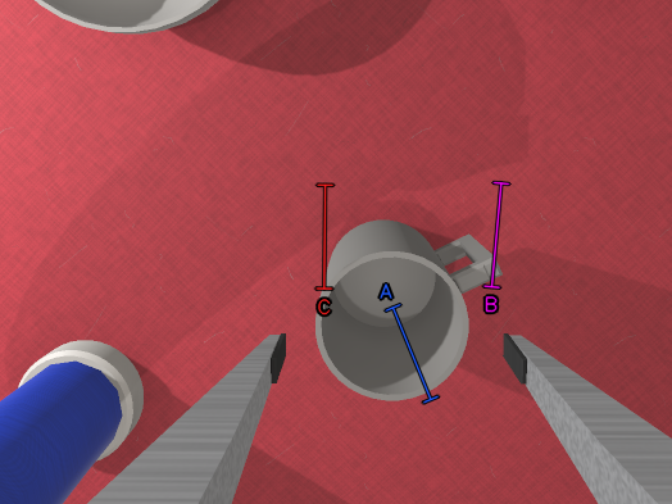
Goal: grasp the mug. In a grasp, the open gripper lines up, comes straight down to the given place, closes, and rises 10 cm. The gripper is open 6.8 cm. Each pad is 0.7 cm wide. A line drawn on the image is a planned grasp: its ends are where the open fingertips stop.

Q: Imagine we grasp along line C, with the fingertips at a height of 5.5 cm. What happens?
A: A finger hits the mug on the way in.
